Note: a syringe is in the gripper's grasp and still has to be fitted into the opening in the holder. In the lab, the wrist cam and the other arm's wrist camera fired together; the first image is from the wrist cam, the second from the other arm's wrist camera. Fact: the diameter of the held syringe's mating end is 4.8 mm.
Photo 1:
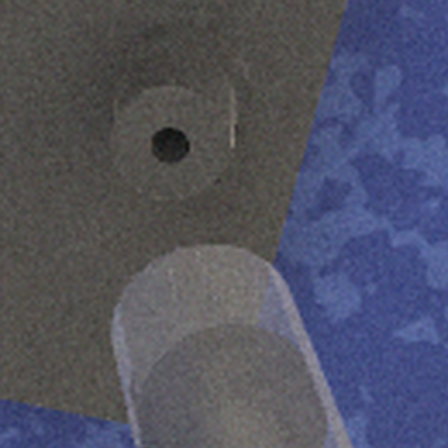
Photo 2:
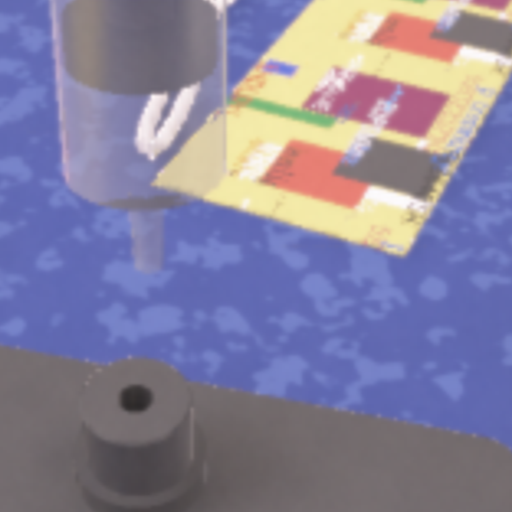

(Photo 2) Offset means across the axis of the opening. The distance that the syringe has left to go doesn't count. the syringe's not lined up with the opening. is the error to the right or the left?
to the right
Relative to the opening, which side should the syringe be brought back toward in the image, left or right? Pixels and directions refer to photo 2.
Left
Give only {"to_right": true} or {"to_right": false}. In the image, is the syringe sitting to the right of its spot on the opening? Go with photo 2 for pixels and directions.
{"to_right": true}
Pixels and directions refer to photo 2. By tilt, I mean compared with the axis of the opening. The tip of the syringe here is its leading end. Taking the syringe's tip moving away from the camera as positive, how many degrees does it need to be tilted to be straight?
12°
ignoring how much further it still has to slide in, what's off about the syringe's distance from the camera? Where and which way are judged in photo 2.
it's too far
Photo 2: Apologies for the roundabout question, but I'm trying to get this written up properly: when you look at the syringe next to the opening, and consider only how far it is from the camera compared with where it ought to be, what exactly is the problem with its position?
It's too far from the camera
